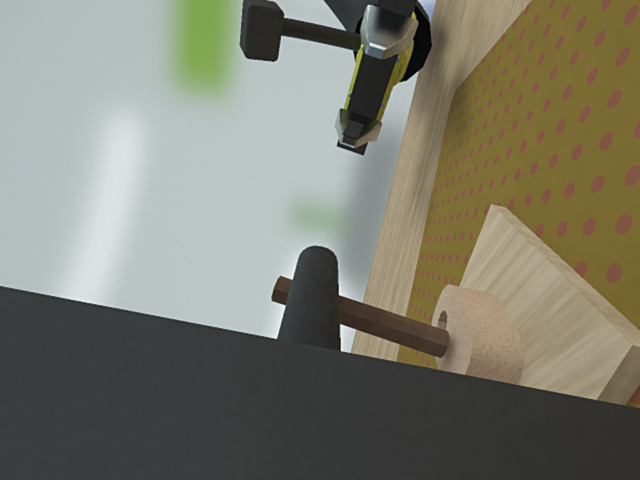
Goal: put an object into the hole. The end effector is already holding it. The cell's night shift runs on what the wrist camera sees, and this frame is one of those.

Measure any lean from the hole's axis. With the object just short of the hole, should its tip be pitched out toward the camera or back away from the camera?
Back away from the camera

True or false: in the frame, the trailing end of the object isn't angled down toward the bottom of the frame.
True

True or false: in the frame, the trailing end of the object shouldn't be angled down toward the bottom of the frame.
False

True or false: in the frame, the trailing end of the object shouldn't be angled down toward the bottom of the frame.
False

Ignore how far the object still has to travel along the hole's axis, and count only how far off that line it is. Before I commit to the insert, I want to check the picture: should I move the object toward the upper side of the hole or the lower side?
Move it toward the upper side in the picture.

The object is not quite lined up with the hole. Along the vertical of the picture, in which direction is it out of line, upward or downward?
Downward

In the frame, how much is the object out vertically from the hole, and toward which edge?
7 mm, toward the bottom edge

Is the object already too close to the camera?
Yes

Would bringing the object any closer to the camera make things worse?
Yes

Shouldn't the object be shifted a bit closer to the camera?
No
